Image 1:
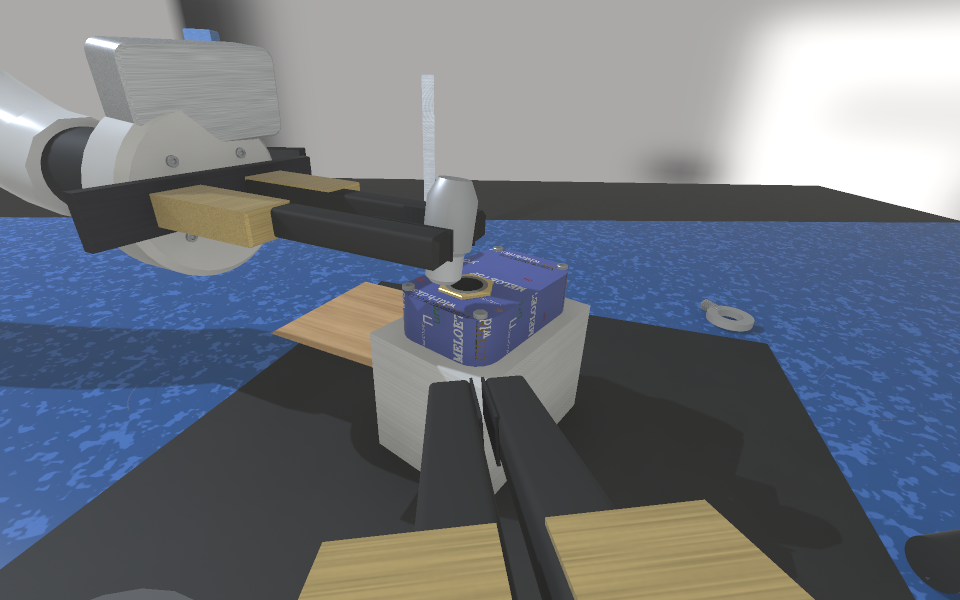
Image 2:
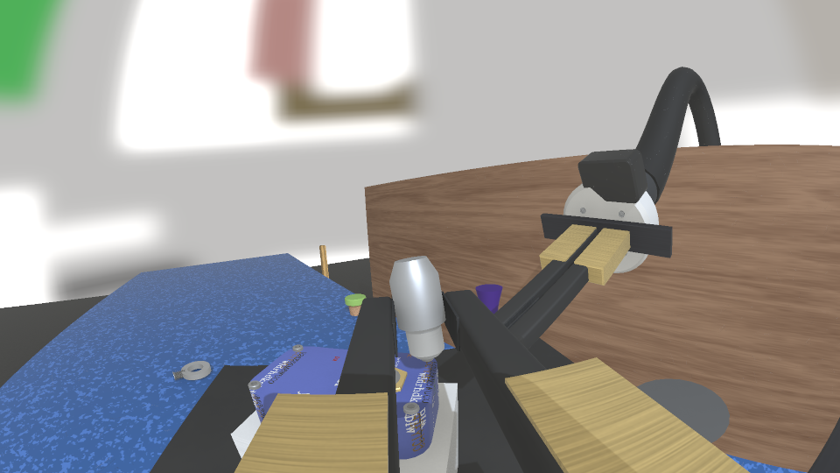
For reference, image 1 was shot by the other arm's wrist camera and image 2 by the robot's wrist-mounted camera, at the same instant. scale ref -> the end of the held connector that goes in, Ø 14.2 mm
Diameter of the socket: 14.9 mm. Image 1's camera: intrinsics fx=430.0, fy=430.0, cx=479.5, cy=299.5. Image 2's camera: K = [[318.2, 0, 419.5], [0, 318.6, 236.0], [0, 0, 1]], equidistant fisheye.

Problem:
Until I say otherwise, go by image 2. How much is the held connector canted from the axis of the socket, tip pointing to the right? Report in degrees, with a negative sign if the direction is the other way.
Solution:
+6
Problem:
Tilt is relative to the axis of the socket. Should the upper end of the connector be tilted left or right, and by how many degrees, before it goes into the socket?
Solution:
Right, 6 degrees
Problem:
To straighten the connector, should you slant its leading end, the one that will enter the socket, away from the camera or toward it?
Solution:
away
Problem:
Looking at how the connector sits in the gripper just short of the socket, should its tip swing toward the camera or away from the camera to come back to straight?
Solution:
Its tip should swing 4° away from the camera.
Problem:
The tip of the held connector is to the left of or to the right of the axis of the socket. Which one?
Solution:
right
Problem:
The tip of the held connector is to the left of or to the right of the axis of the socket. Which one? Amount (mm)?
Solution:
right, 22 mm
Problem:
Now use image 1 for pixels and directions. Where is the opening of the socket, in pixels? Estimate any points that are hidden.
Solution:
[466, 284]
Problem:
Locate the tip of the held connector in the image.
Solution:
[442, 280]
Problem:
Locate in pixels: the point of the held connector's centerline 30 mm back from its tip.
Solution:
[451, 204]
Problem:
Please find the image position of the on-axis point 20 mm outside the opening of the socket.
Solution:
[467, 241]
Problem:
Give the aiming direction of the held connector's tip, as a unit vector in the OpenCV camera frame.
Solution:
[-0.15, 0.92, 0.37]
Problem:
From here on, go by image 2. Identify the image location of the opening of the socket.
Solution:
[377, 377]
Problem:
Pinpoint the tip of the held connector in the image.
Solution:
[428, 354]
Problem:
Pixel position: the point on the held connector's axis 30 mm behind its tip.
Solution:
[414, 283]
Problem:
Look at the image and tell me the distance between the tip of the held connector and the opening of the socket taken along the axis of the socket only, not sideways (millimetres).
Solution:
10 mm
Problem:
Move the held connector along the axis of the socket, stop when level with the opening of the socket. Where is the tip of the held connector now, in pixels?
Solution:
[429, 374]
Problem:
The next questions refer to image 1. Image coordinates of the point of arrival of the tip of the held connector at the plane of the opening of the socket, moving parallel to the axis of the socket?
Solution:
[442, 302]
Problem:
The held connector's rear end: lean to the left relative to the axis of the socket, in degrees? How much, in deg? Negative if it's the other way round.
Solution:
-7
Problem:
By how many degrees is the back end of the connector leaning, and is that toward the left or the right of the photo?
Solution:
7°, toward the right.
